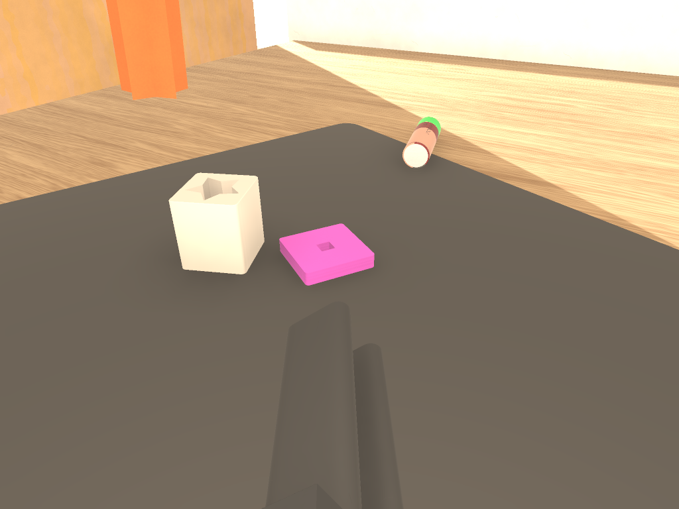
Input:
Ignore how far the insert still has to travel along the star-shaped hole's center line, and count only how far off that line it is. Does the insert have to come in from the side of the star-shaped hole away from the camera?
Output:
No

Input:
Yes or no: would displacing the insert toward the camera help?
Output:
No

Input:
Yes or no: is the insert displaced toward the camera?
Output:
Yes

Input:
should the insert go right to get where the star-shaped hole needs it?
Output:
yes

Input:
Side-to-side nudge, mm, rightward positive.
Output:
20 mm

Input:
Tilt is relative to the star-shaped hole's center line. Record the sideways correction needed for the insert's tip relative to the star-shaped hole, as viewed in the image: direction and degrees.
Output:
Right, 3°
